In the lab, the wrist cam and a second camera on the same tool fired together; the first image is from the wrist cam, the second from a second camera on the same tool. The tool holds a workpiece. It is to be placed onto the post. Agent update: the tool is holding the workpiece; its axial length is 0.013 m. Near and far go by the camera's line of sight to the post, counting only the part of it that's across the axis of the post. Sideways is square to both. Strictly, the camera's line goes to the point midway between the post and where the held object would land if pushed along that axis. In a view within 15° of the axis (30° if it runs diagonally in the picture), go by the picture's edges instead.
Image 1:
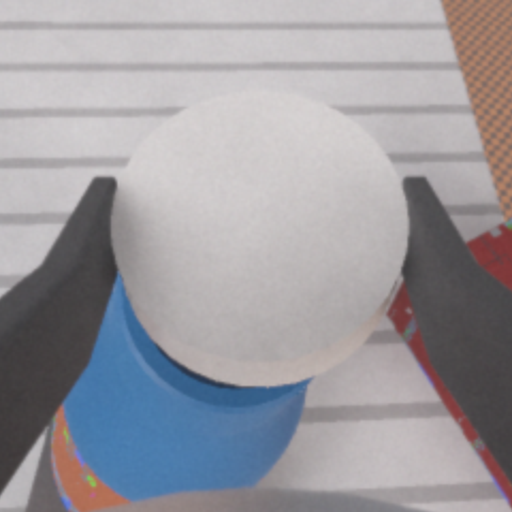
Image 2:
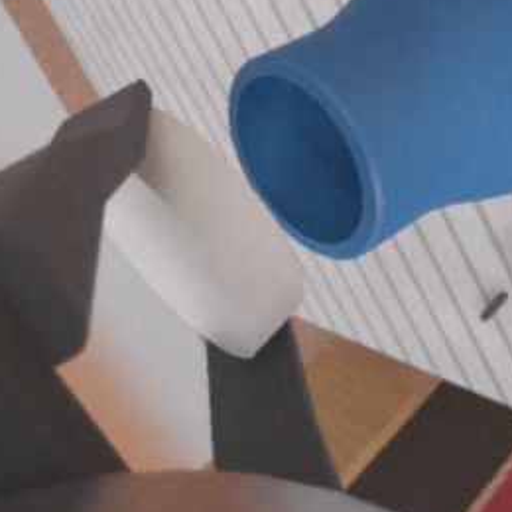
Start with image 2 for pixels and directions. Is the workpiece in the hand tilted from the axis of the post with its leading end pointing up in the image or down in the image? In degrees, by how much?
Up, 13°
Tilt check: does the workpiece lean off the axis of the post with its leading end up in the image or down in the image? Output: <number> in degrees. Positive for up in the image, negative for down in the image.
13
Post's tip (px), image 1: [231, 291]
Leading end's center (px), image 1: [259, 243]
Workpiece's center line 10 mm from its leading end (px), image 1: [259, 217]
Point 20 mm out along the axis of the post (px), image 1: [253, 251]
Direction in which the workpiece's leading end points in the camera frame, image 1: [0.00, 0.63, 0.77]
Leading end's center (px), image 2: [204, 207]
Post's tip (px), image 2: [293, 160]
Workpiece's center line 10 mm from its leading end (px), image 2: [167, 240]
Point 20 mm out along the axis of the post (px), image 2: [219, 200]
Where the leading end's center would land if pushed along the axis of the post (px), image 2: [293, 159]
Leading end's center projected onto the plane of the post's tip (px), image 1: [232, 290]
